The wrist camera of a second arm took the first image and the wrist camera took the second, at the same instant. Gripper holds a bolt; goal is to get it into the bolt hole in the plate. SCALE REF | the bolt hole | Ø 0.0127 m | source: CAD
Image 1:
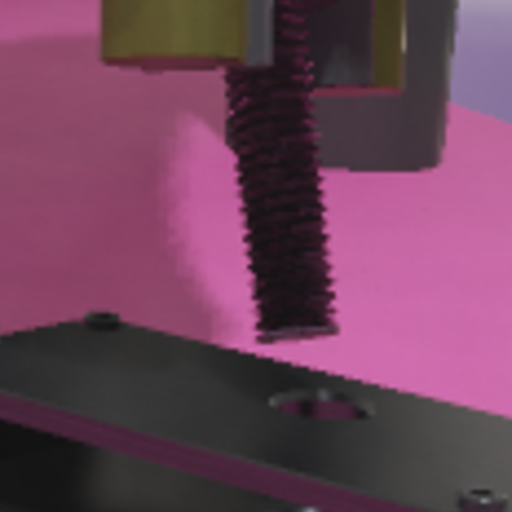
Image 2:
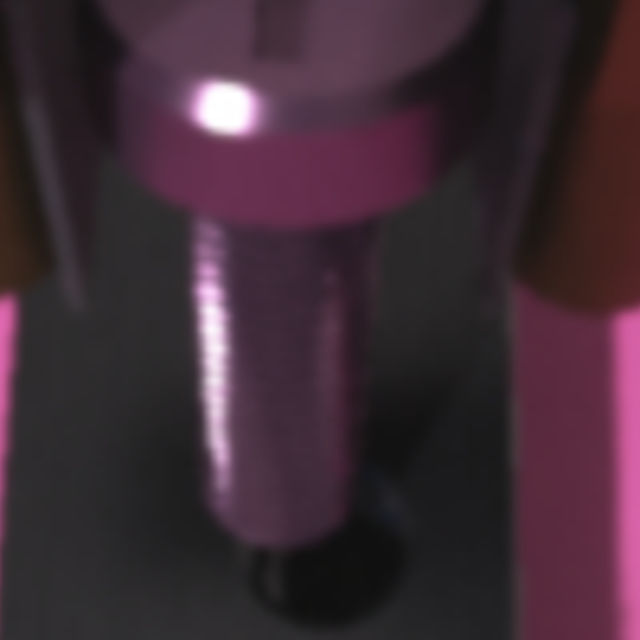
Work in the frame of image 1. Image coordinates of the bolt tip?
(298, 338)
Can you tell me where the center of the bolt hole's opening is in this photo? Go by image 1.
(323, 404)
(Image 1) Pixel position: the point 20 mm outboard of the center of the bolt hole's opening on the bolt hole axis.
(335, 256)
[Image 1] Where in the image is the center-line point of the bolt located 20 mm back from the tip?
(280, 186)
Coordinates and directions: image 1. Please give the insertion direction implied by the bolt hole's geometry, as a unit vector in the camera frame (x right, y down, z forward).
[-0.09, 0.95, 0.31]
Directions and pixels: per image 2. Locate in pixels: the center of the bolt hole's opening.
(326, 542)
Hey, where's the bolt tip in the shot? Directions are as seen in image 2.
(280, 483)
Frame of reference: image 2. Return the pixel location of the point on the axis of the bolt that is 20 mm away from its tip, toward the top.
(283, 331)
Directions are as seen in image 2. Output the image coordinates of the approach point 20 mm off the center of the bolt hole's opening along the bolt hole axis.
(296, 493)
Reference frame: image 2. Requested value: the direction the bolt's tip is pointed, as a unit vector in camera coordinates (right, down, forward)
[0.00, 0.67, 0.75]
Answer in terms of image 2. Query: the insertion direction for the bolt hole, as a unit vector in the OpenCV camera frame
[0.15, 0.39, 0.91]
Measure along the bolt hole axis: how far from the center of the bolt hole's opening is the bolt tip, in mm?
8.9 mm
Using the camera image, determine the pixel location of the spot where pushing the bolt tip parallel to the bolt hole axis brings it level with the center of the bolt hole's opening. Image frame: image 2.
(294, 506)
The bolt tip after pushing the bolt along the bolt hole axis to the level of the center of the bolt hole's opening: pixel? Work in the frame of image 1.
(293, 403)
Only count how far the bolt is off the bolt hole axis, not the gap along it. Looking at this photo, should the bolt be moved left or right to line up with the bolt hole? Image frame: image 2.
It should be moved right.
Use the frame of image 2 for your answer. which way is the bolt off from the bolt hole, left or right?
left
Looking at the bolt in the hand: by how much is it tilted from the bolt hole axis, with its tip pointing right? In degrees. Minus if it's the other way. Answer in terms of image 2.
-8
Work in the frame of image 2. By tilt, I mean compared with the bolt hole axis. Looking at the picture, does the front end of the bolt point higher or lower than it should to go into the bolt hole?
lower
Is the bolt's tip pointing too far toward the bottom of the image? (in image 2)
Yes
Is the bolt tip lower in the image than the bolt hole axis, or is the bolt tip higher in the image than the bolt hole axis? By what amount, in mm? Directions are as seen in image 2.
3.2 mm higher
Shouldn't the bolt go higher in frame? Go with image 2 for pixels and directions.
No
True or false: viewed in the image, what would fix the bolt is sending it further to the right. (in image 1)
True
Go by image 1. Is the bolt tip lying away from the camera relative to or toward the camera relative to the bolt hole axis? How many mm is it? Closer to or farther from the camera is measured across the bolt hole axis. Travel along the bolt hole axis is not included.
0.5 mm toward
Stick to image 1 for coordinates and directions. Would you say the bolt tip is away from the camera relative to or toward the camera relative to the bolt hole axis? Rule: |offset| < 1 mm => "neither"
neither
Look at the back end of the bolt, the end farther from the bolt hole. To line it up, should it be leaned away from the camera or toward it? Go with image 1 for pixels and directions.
Toward it
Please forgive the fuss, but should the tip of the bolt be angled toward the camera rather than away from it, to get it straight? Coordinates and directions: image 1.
No
